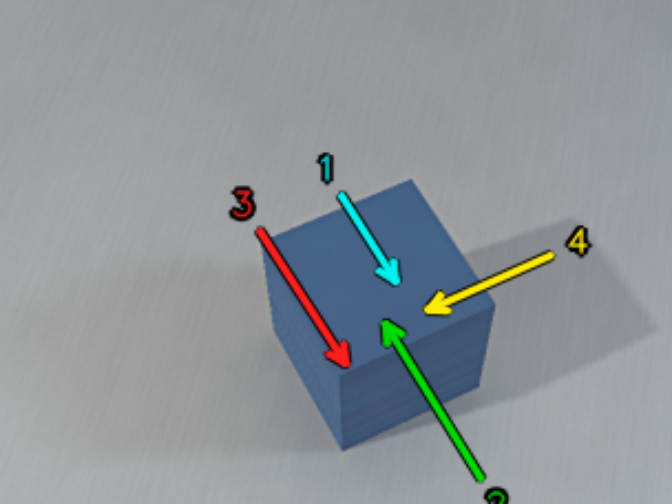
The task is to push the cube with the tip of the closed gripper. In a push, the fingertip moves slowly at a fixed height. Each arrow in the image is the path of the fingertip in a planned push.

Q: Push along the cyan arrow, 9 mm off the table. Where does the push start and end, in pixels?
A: From (341, 195) to (395, 280)

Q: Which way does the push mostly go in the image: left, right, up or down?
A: down

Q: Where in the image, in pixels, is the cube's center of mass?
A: (376, 318)

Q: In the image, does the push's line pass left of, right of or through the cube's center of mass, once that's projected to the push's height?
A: Right of it

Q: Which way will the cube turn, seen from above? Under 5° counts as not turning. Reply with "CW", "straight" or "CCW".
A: CW
